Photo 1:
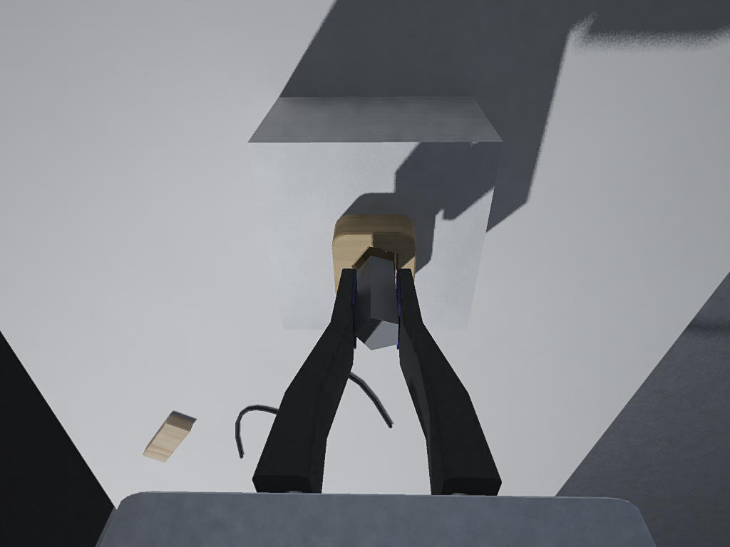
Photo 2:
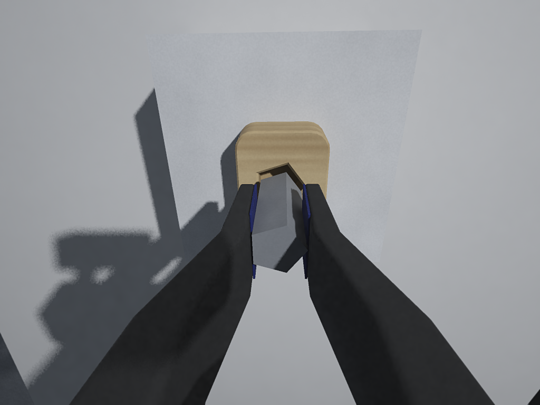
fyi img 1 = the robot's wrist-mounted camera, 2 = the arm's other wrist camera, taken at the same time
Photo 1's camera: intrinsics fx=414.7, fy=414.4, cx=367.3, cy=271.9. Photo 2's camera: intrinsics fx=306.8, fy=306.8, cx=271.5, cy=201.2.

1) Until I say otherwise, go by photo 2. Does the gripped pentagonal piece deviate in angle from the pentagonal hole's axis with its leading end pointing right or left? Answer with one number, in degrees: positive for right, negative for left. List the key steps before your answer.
Leading end at (279, 191)
30 mm back along its center line: (277, 236)
If it were straight, that would be at (279, 235)
The difference has a component of 1.4 px left
At about 3.39 px/mm, that's 1.4 / 3.39 = 0.4 mm
Its back end leans asin(0.4 / 30) = 1° that way, so its leading end points right
Final answer: 1
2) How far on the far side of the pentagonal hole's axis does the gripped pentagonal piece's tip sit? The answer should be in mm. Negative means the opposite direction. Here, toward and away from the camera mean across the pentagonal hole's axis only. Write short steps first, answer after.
Photo 2: leading end at (279, 191), pentagonal hole at (279, 188)
Photo 1: leading end at (377, 271), pentagonal hole at (377, 266)
Let g be the gap along the axis, d the offset away from photo 2's camera, and s the offset to the right in photo 2
s ≈ 0.0 mm
In photo 2 it looks 1.4 mm out along the axis: 0.42 g + 0.91 d = 1.4
In photo 1 it looks 2.0 mm out along the axis: 0.6 g - 0.8 d = 2.0
Solving: g = 3.3 mm, d = 0.0 mm
Final answer: 0.0
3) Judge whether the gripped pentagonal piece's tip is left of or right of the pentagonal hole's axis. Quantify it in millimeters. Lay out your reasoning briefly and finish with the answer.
Leading end at (279, 191), pentagonal hole at (279, 188)
Gap along the axis ≈ 3.4 mm
Pushed straight in, it lands at (279, 187)
Its miss has a component of 0.0 px left
Scale that way ≈ 2.56 px/mm
Offset = 0.0 / 2.56 = 0.0 mm
Final answer: 0.0 mm
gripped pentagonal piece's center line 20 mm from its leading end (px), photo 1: (377, 302)
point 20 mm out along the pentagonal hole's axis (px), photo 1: (377, 297)
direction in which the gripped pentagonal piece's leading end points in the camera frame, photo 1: [0.00, -0.60, 0.80]
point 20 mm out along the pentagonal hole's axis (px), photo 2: (279, 213)
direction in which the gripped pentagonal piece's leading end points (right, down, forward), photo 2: [0.03, -0.47, 0.88]
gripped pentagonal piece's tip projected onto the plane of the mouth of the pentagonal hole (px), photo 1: (377, 266)
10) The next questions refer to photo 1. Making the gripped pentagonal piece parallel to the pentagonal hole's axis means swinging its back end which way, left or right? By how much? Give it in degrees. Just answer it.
left, 1°
